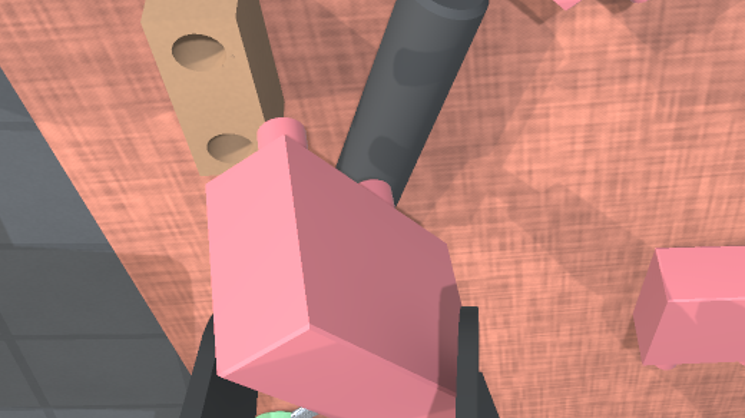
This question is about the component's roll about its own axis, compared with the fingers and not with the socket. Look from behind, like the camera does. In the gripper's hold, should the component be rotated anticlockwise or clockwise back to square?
It should be rotated clockwise by 32 degrees.
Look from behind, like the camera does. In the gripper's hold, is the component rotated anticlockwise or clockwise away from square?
It's rotated anticlockwise by 32 degrees.
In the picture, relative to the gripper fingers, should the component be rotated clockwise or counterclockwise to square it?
It should be rotated clockwise.
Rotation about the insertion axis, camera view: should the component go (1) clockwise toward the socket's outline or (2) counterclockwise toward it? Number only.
1
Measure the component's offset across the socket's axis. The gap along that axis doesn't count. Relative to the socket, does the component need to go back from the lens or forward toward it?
Forward toward the lens, 4.7 mm.
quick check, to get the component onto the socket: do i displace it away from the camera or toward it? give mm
toward the camera, 4.7 mm
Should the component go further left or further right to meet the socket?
left
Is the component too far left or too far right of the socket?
right
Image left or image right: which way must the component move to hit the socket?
Image left
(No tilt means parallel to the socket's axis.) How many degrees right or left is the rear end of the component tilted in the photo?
9° right.
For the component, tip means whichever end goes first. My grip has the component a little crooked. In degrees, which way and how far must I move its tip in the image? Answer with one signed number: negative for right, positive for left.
-9°
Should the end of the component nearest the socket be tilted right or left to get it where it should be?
right
